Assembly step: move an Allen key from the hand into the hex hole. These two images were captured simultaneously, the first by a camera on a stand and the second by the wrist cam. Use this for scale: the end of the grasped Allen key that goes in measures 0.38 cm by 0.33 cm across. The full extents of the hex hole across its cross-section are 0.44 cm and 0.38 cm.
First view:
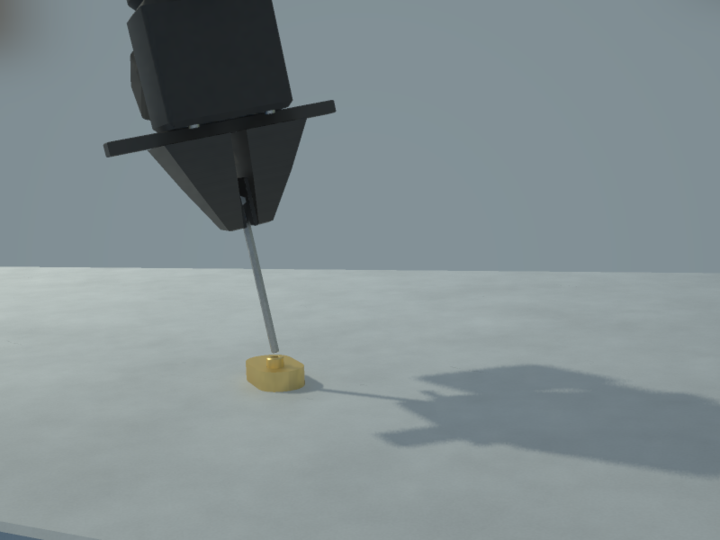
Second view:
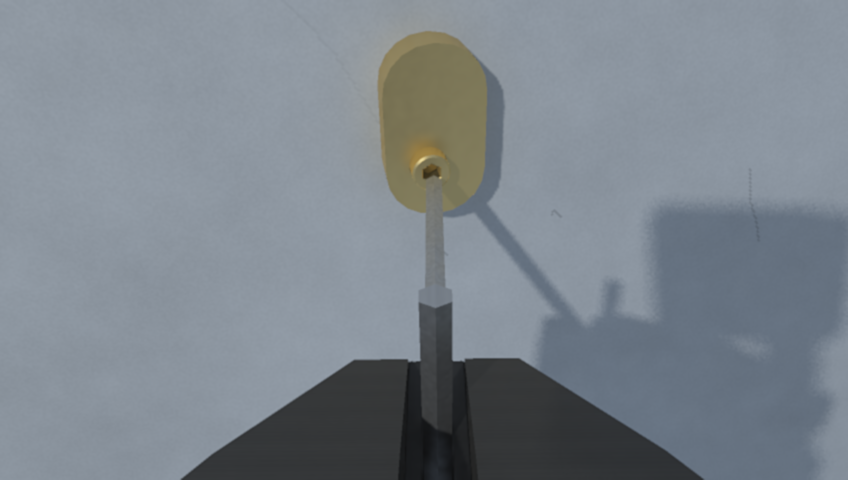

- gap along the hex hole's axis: 2.5 mm

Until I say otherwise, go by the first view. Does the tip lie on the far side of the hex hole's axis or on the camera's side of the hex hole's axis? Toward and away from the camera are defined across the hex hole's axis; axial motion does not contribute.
camera's side

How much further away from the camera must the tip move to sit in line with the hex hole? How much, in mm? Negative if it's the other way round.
0.9

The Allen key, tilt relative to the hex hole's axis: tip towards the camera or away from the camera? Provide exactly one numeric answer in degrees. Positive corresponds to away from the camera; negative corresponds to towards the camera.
3

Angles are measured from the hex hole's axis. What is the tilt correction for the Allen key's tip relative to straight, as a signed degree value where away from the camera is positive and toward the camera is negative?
-3°
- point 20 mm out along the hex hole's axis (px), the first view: x=272, y=315
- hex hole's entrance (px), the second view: x=431, y=173
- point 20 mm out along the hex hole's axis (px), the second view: x=450, y=220

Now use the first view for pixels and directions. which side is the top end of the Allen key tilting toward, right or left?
left
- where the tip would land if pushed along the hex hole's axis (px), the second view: x=431, y=177
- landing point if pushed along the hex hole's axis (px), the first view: x=275, y=357

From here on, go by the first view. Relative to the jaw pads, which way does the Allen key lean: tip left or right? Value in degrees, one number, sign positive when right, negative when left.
0
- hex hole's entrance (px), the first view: x=275, y=356

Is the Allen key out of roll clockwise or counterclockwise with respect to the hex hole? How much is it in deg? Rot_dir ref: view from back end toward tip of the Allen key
0°
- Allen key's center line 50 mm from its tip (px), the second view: x=436, y=338
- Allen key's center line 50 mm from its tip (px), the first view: x=251, y=249
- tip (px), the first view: x=275, y=352
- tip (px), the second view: x=433, y=183
